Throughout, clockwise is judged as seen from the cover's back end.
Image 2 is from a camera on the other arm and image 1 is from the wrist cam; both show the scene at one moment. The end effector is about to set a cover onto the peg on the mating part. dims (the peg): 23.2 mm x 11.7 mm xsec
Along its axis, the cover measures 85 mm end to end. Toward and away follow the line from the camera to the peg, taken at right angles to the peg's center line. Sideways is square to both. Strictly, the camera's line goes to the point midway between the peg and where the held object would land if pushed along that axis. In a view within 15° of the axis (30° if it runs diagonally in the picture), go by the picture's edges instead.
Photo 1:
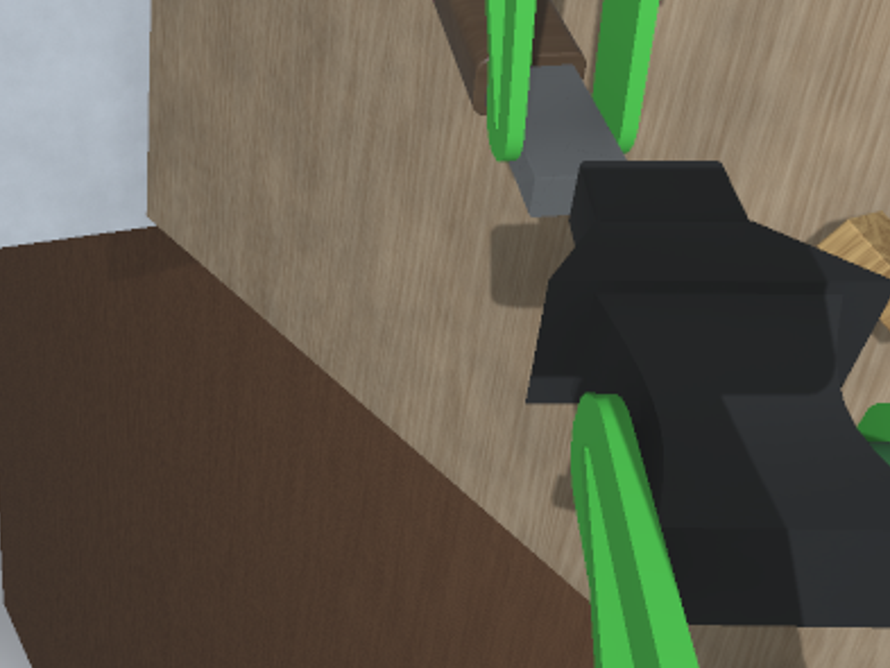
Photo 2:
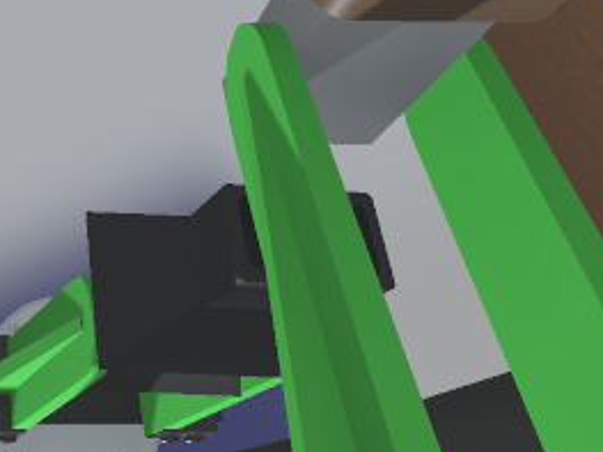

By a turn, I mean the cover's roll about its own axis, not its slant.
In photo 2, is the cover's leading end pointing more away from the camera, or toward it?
Toward
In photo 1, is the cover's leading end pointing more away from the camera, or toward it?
Away
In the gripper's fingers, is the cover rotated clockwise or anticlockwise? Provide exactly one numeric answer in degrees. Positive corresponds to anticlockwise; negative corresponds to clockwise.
2
